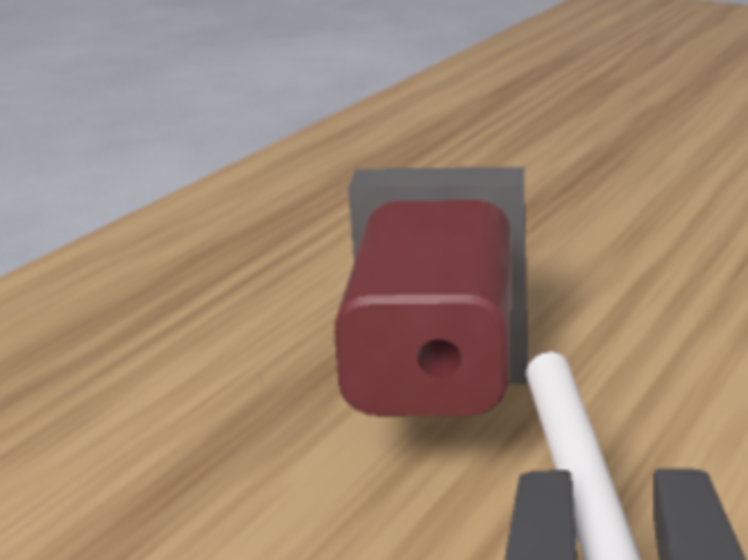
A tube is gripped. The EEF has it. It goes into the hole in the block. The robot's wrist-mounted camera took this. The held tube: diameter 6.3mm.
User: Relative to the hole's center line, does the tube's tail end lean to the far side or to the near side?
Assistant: far side

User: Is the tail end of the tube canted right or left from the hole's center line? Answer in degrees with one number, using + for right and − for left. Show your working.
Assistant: Tip at (547, 370)
30 mm back along its center line: (604, 534)
If it were straight, that would be at (552, 523)
The difference has a component of 53.4 px right
At about 8.37 px/mm, that's 53.4 / 8.37 = 6.4 mm
Its tail end leans asin(6.4 / 30) = 12° that way, so its tip points left
So: 12

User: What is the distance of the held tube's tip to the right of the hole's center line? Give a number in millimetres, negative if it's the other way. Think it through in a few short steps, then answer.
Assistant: Tip at (547, 370), hole at (439, 358)
Gap along the axis ≈ 3.3 mm
Pushed straight in, it lands at (547, 357)
Its miss has a component of 107.6 px right
Scale that way ≈ 6.66 px/mm
Offset = 107.6 / 6.66 = 16.2 mm
So: 16.2

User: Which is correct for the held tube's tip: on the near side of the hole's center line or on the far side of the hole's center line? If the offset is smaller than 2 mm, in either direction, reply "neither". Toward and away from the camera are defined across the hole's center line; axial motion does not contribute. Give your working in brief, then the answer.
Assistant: Tip at (547, 370), hole at (439, 358)
Gap along the axis ≈ 3.3 mm
Pushed straight in, it lands at (547, 357)
Its miss has a component of 6.9 px to the near side
Scale that way ≈ 5.78 px/mm
Offset = 6.9 / 5.78 = 1.2 mm
So: neither

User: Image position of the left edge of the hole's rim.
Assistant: (417, 357)

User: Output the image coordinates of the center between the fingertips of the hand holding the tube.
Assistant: (612, 494)

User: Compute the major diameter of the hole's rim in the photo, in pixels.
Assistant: 45 px

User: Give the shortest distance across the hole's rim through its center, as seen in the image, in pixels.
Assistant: 38 px
